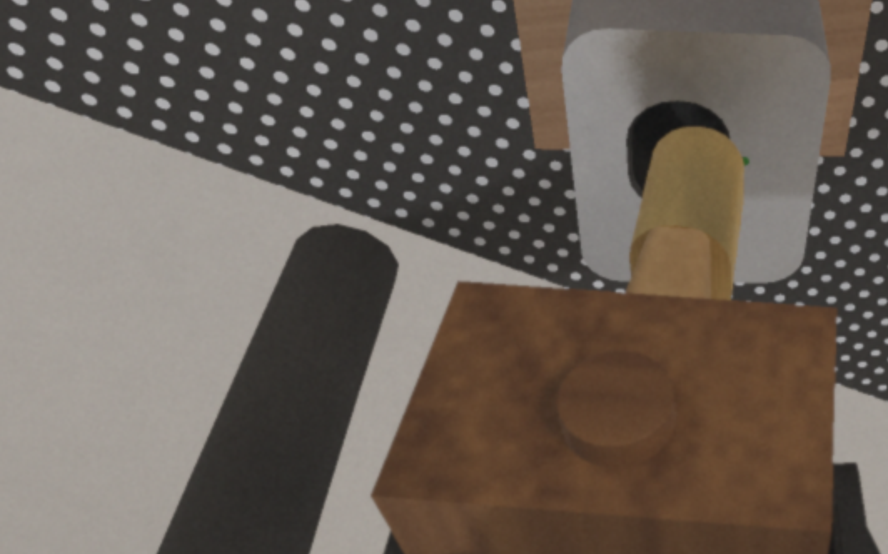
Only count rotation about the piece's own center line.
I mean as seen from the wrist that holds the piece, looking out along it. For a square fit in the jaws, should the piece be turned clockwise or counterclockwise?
Counterclockwise
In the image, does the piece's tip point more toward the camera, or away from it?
Away
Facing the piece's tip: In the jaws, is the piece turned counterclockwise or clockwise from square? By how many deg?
3° counterclockwise
